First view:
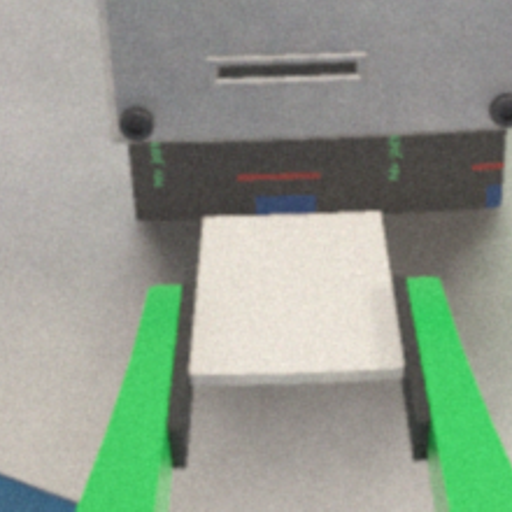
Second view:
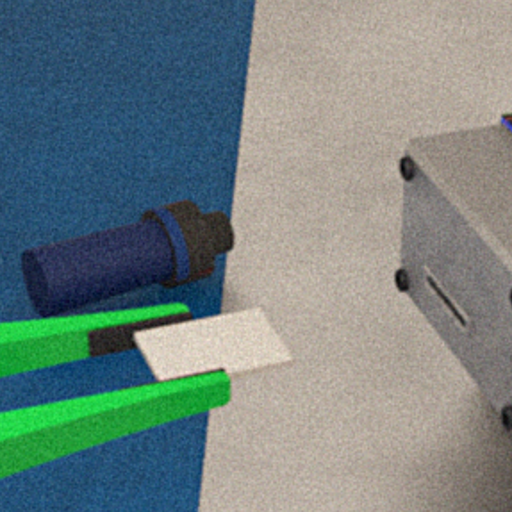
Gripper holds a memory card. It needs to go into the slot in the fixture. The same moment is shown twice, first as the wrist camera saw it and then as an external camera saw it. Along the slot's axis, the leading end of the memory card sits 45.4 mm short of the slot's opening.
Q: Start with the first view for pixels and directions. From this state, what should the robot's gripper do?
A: It's lined up and straight, so guide it straight in.
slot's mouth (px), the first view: (287, 72)
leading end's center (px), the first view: (292, 220)
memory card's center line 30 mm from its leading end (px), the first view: (296, 366)
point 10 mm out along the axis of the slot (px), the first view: (288, 99)
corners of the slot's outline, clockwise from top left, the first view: (216, 67), (357, 62), (357, 76), (217, 80)
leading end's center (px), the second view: (276, 336)
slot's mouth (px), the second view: (444, 301)
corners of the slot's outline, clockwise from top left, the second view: (425, 273), (464, 322), (464, 330), (425, 281)
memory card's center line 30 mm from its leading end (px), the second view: (156, 361)
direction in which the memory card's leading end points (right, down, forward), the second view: [0.88, -0.18, 0.44]
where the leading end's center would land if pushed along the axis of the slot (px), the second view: (444, 301)
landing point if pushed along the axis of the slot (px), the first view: (287, 72)

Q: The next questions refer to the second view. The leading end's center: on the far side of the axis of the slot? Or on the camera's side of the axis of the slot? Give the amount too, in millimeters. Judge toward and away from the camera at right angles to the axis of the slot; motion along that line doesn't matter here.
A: 0 mm
